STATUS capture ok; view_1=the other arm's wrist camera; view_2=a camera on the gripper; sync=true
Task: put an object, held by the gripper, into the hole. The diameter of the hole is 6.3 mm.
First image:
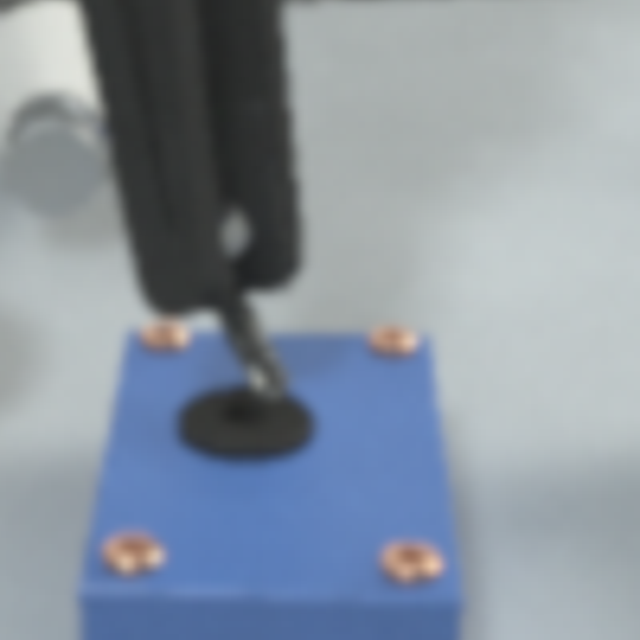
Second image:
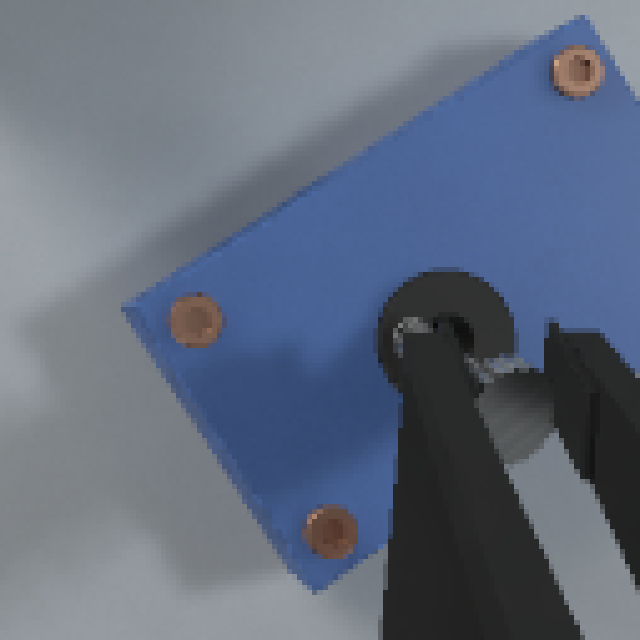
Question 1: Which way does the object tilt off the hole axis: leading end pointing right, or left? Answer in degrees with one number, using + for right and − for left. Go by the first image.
27.1
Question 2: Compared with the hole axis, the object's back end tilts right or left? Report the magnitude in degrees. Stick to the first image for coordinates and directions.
Left, 27.1°
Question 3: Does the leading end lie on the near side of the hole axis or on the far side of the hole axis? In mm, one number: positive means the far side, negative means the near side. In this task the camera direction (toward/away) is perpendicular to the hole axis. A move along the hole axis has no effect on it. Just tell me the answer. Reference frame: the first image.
4.2
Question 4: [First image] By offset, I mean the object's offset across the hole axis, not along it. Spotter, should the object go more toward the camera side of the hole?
Yes
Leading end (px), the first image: (274, 388)
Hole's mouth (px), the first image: (245, 414)
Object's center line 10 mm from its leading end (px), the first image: (238, 322)
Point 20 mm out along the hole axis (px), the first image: (249, 261)
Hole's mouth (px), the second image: (449, 340)
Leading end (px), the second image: (409, 336)
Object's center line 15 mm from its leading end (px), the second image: (474, 386)
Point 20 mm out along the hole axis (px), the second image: (500, 343)
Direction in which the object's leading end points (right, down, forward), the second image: [-0.40, -0.33, 0.86]
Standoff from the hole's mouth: 1.5 mm
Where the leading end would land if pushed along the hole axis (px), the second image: (406, 335)
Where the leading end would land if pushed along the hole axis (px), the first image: (273, 399)
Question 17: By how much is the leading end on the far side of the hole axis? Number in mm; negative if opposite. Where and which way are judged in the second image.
-5.4
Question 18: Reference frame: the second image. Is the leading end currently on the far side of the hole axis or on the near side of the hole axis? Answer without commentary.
Near side
